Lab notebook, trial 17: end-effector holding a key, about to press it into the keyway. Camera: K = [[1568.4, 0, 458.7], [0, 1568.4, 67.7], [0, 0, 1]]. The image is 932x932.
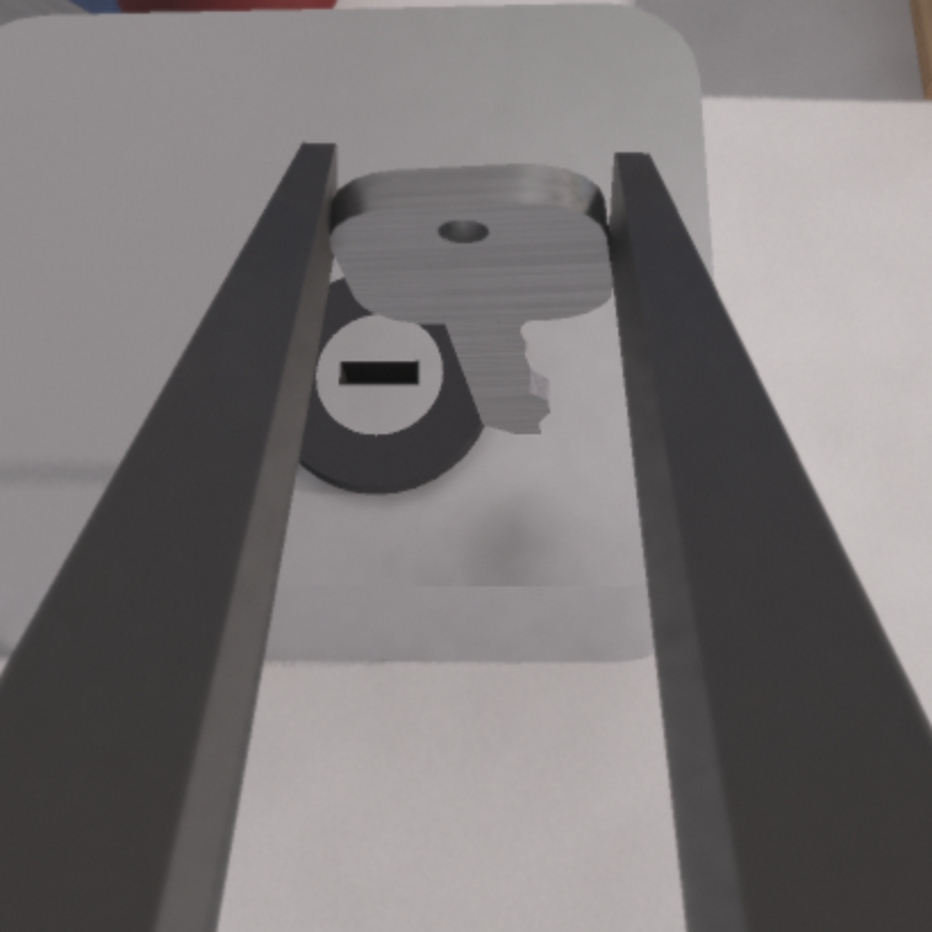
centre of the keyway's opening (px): (379, 373)
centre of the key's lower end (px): (528, 423)
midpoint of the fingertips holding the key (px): (474, 188)
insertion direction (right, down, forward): [0.07, 0.54, 0.84]
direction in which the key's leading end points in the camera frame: [0.14, 0.54, 0.83]
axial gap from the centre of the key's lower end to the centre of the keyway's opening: 14.0 mm
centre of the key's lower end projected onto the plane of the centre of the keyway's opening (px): (533, 467)
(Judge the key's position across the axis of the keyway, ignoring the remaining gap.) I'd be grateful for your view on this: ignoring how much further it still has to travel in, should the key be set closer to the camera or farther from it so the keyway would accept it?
farther
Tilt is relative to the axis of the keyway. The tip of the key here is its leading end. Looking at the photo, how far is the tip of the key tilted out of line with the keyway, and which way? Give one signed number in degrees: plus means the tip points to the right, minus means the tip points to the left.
4°
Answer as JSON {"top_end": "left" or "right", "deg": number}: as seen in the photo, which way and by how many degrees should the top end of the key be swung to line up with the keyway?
{"top_end": "right", "deg": 4}
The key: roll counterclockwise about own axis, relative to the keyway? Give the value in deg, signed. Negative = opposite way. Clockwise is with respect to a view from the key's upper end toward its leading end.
0
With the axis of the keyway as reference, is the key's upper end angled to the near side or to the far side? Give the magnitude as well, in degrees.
1° to the far side
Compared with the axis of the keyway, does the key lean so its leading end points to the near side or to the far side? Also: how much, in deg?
1° to the near side
